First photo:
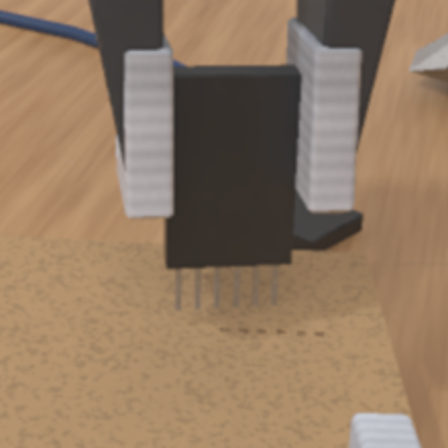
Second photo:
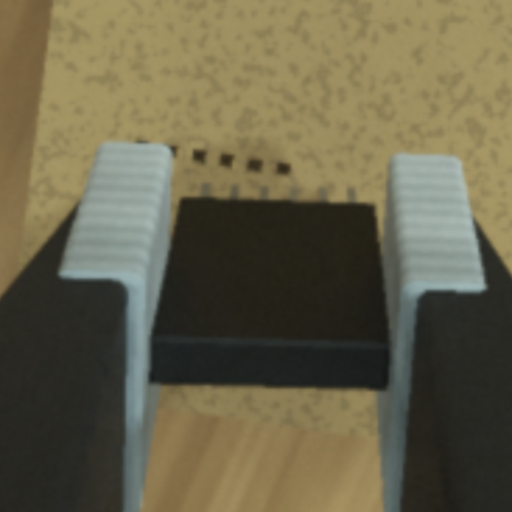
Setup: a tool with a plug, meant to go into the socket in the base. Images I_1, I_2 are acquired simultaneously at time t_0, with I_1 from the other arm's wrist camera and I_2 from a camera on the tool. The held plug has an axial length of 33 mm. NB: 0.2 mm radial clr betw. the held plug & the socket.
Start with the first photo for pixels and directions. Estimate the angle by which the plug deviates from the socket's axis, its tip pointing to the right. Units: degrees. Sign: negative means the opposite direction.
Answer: +2.6
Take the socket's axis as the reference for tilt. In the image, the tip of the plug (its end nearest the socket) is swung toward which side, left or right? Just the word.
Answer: right
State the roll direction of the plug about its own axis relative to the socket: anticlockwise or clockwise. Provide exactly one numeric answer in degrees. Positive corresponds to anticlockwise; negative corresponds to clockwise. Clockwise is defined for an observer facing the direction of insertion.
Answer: +6.1
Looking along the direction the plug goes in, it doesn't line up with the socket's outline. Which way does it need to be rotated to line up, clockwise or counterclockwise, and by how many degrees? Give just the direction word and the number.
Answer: clockwise 6.1
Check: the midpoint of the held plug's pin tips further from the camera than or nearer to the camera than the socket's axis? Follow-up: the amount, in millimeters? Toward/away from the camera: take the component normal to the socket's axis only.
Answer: 0 mm
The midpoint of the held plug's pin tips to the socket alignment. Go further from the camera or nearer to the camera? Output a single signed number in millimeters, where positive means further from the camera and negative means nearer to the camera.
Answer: 0
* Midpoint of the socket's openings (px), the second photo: (212, 158)
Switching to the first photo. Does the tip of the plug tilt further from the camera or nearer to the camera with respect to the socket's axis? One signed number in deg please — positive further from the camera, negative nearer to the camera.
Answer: +0.2
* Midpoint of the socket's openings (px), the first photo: (272, 331)
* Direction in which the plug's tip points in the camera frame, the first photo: [-0.05, 0.90, 0.44]
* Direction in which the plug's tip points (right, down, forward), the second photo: [-0.07, -0.21, 0.97]
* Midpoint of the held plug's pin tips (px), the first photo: (226, 306)
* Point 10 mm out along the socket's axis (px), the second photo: (199, 199)
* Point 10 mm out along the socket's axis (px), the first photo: (279, 264)
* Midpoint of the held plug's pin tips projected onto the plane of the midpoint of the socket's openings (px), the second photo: (281, 178)
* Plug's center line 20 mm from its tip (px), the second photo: (274, 286)
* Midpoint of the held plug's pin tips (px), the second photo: (279, 190)
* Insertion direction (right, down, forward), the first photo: [-0.09, 0.89, 0.44]
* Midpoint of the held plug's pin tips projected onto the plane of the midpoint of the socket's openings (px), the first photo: (224, 325)
